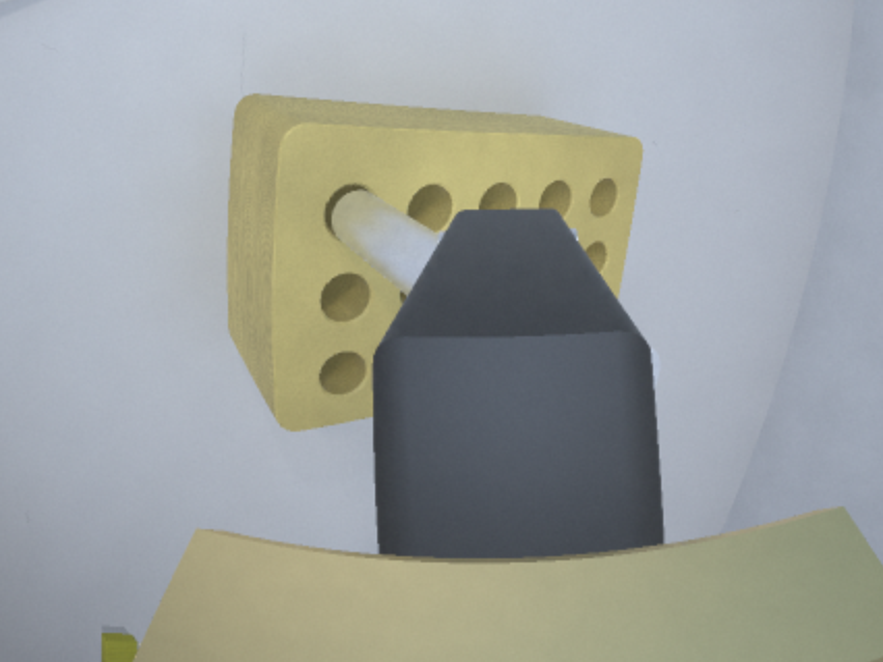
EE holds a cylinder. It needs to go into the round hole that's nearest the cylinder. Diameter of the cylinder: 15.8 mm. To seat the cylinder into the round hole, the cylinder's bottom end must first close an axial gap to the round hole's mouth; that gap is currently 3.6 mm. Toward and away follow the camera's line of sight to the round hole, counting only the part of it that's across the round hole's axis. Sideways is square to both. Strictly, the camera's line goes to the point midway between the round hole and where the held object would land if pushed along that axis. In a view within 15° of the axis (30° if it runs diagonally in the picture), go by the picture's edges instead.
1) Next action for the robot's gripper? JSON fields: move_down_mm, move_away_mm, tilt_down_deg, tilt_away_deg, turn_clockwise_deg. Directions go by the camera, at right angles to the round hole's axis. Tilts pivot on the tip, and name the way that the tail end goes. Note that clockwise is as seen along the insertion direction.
{"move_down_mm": 0.0, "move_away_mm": 0.0, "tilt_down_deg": 0, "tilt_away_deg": 0, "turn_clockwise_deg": 0}
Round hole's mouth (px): (352, 213)
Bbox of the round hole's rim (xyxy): [326, 186, 377, 240]
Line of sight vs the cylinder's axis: 31°
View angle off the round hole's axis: 30°
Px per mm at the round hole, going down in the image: 3.5
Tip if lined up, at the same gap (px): (357, 217)
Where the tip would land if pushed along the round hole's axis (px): (352, 213)
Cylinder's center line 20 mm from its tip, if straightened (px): (391, 242)
